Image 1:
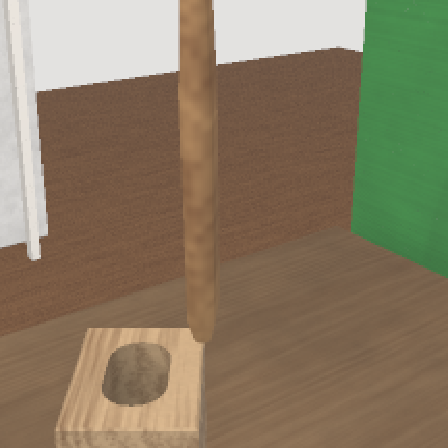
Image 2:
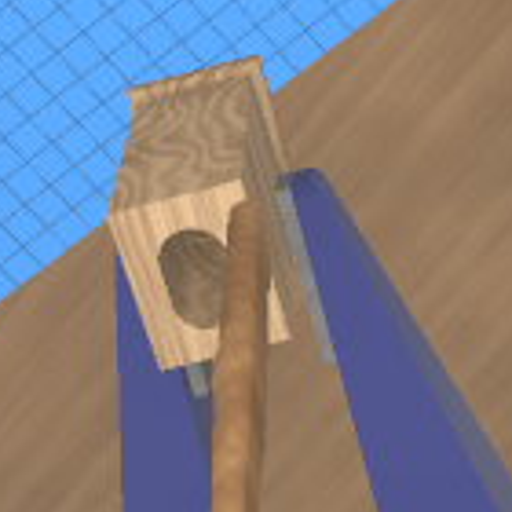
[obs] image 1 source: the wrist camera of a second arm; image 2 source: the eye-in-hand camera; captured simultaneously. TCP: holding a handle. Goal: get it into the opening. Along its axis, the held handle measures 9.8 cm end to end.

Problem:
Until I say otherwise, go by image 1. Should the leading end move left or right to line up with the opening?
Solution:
left
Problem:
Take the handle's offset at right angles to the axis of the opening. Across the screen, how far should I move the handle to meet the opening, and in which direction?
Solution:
9.5 mm to the left
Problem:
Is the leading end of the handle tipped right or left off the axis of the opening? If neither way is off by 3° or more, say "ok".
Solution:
ok
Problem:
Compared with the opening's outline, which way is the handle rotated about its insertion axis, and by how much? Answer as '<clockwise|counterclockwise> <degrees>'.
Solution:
clockwise 5
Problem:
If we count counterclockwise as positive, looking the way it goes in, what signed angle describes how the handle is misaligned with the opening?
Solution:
-5°
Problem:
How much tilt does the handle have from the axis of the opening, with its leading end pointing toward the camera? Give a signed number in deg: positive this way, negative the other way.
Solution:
-2
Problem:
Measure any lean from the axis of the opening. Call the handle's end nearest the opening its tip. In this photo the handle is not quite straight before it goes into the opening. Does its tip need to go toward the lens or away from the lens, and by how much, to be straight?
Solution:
Toward the lens, 2°
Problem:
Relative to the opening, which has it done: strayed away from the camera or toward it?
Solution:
away
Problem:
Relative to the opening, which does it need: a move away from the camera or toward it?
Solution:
toward
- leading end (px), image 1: [204, 331]
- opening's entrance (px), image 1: [137, 372]
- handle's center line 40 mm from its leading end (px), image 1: [197, 59]
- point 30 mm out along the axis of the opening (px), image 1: [126, 164]
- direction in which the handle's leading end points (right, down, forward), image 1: [0.01, 0.92, 0.40]
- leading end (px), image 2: [250, 219]
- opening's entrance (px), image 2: [199, 279]
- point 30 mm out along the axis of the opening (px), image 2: [179, 427]
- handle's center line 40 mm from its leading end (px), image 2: [238, 435]
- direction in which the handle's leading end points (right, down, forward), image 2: [-0.03, -0.34, 0.94]
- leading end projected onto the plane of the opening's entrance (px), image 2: [251, 212]
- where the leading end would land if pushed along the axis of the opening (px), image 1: [204, 342]
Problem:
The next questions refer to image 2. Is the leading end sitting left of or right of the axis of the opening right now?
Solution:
right
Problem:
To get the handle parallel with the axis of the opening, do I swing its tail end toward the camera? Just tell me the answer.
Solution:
yes
